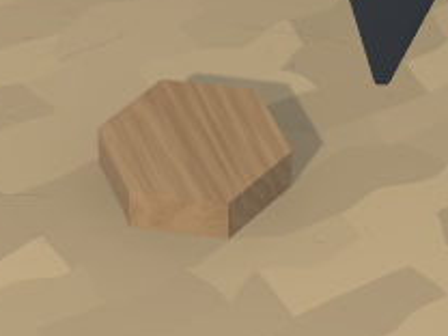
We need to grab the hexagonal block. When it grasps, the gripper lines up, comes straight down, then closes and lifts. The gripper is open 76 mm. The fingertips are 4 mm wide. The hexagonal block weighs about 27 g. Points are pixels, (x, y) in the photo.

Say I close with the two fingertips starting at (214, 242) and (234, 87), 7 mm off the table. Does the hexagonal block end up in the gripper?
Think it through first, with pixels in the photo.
Way in: clear.
The fingers overlap it by 9 mm from their tips.
Width at the pads: 56 mm
Once gripped, the pads press on it about 5° from head-on.
Weight: about 27 g
Center of mass: (194, 157), 10 mm horizontally from the middle of where it's gripped
The pads can hold that.
Answer: Yes.
